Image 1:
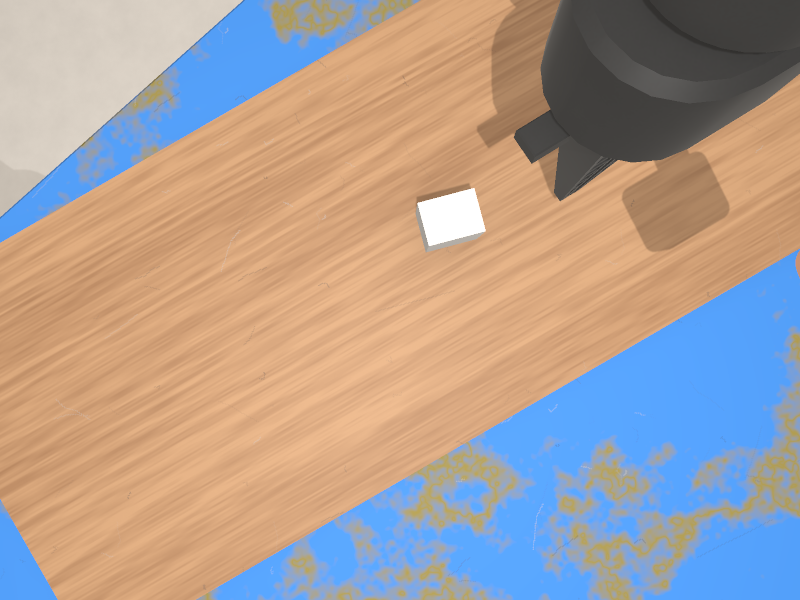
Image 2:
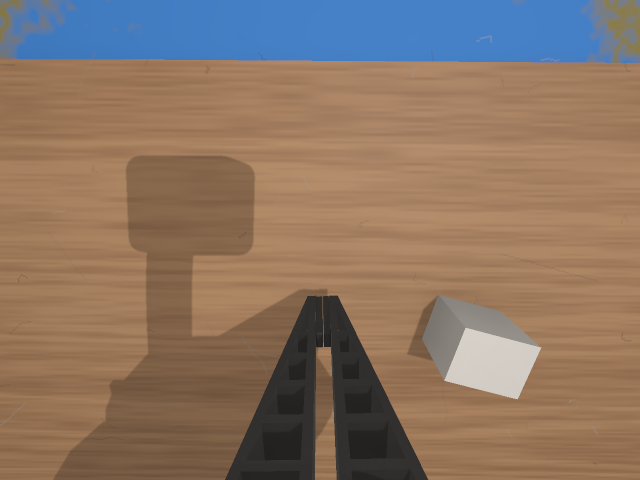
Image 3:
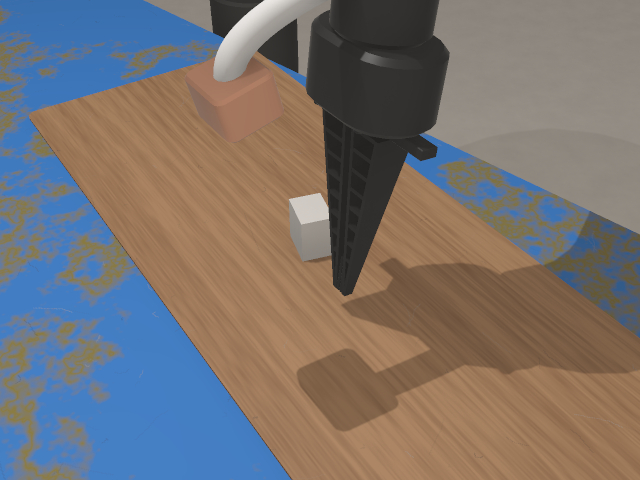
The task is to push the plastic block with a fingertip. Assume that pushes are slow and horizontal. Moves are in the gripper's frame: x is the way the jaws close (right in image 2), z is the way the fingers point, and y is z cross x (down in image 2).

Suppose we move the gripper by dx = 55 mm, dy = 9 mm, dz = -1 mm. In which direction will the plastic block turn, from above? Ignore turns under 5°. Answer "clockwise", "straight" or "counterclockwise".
clockwise

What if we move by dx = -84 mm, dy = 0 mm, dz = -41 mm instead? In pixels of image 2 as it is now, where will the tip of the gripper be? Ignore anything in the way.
[28, 379]

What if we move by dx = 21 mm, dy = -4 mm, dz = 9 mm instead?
[374, 279]
